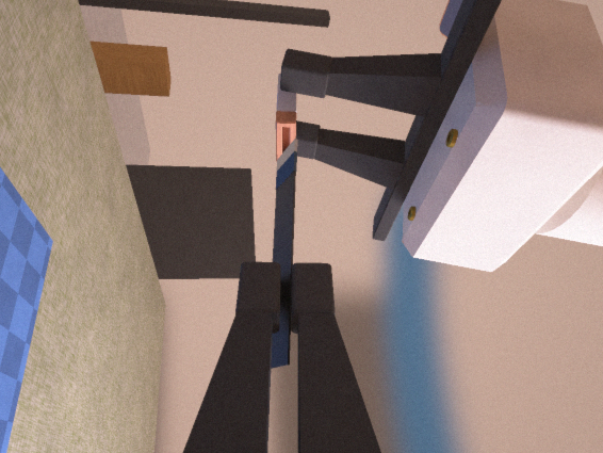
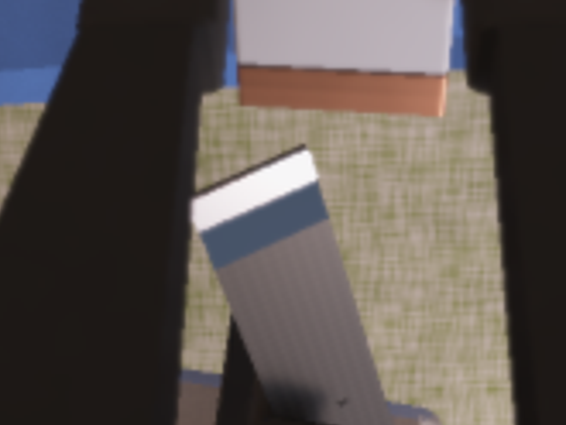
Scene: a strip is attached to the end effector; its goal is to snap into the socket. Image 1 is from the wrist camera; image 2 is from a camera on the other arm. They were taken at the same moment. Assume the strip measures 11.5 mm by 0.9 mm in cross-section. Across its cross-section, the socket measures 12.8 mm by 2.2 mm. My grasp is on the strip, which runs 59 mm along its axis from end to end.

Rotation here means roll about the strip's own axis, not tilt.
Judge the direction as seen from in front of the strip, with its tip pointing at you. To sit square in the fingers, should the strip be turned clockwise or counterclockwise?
Clockwise
